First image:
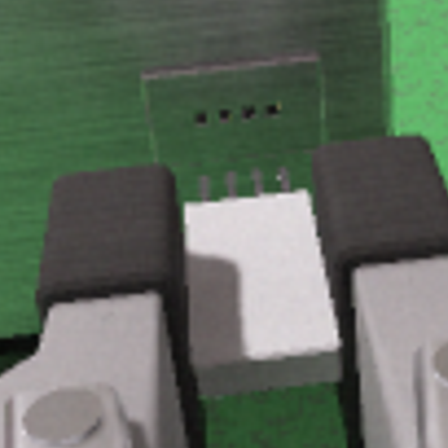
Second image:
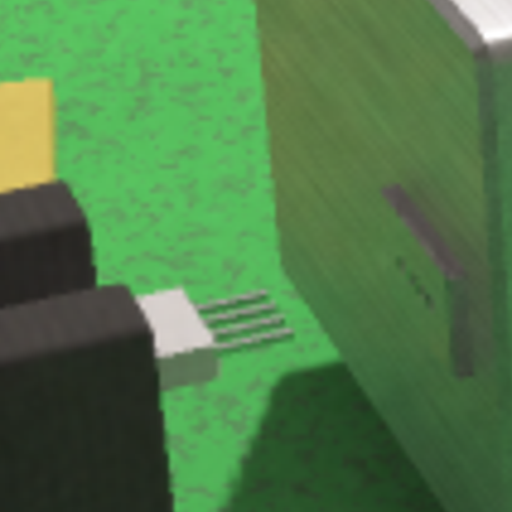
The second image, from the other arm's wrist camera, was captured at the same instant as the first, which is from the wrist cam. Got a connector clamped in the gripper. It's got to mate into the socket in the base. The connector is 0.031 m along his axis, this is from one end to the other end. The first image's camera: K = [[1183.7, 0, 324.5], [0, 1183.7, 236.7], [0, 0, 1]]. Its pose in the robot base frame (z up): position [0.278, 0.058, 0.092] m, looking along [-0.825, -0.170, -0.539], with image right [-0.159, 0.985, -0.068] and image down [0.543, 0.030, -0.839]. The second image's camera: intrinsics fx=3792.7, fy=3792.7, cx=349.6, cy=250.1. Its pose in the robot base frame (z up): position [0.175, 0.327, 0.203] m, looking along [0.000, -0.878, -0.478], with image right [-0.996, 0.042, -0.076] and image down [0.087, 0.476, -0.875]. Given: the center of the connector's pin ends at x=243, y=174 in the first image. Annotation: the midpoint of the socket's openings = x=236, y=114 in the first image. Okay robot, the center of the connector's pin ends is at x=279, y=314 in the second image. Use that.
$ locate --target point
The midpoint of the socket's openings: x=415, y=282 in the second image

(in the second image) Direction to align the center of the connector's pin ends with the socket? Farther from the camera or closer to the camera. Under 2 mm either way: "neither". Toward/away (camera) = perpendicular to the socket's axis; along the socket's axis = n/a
neither
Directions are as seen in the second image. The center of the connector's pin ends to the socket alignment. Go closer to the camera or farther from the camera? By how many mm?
0.1 mm closer
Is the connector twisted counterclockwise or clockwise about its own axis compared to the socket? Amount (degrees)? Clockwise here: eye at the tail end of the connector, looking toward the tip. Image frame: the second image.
0°
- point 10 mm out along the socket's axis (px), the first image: x=242, y=159
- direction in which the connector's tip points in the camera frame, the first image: [-0.12, -0.53, 0.84]
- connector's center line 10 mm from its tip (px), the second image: x=172, y=338
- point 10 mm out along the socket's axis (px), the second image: x=310, y=306
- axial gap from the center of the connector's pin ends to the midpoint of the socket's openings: 12.8 mm
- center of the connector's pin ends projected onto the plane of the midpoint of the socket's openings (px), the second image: x=415, y=283
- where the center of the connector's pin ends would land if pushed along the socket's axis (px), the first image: x=236, y=115
